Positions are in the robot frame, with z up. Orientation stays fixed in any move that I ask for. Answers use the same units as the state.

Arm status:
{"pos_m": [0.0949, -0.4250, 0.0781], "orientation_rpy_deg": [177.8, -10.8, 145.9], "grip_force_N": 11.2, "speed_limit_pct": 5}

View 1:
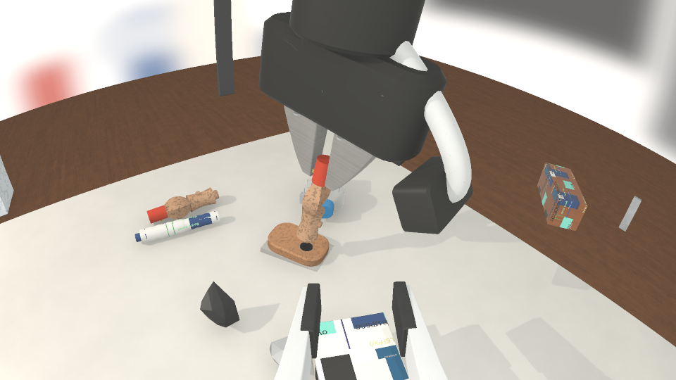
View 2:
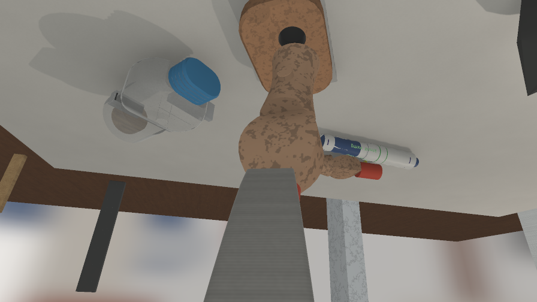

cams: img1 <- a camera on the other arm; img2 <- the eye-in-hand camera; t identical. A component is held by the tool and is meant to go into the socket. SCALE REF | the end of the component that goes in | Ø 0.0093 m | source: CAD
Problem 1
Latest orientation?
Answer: [177.8, -10.8, 145.9]
